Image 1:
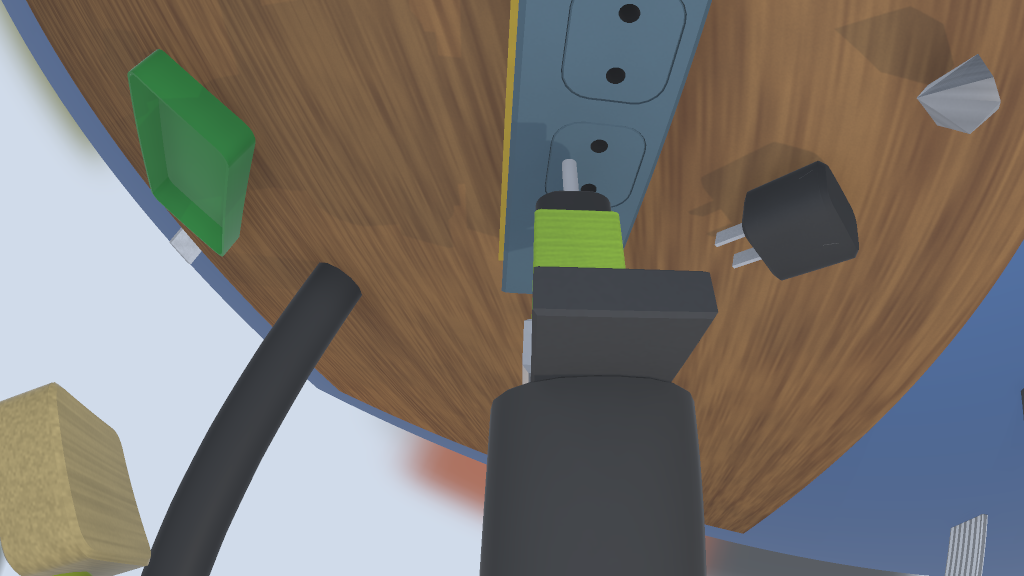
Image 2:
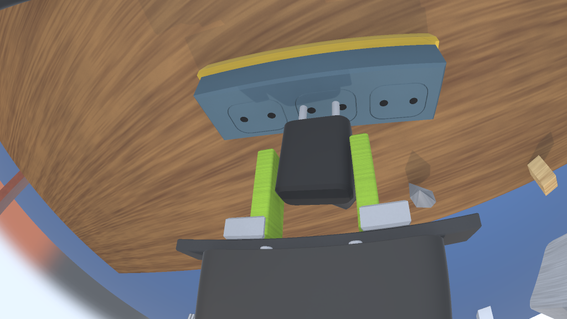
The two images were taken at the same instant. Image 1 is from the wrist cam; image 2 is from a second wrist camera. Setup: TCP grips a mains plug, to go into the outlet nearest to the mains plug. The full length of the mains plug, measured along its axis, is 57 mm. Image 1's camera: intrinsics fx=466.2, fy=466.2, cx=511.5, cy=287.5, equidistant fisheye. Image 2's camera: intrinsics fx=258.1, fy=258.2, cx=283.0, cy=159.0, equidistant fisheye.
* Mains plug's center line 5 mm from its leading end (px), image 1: [567, 195]
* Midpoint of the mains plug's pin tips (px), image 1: [567, 183]
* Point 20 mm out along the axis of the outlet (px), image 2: [328, 134]
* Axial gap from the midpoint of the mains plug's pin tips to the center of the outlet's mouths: 4.5 mm

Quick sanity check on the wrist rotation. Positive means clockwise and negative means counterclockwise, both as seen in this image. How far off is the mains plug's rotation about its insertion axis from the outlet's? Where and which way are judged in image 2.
-4°

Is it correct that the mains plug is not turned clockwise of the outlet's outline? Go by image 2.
Yes
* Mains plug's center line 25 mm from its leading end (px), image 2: [317, 140]
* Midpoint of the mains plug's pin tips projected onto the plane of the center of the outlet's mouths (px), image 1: [566, 174]

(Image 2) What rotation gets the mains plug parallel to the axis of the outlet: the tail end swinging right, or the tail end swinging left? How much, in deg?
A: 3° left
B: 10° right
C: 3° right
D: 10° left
C

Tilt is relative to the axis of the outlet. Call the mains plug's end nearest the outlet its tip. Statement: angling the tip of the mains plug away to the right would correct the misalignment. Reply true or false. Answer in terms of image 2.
false
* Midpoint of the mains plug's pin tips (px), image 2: [319, 105]
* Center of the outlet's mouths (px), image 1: [593, 168]

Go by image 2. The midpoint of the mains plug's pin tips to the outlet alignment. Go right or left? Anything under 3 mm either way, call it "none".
Right

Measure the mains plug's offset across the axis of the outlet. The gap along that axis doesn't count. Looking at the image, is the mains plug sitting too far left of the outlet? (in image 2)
Yes
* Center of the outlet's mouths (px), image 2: [326, 108]

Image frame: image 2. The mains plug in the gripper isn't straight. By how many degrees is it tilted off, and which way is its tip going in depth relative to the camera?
2°, tip toward the camera

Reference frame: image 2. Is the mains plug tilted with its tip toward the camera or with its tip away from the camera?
It's tilted 2° with its tip toward the camera.

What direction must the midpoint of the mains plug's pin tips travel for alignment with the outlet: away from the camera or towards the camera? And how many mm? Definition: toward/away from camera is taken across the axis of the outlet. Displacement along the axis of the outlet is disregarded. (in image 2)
7.9 mm away

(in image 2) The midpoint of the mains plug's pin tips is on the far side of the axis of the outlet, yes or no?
No
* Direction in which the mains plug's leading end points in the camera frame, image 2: [0.12, -0.85, 0.51]
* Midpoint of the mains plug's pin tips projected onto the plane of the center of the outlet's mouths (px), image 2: [319, 99]
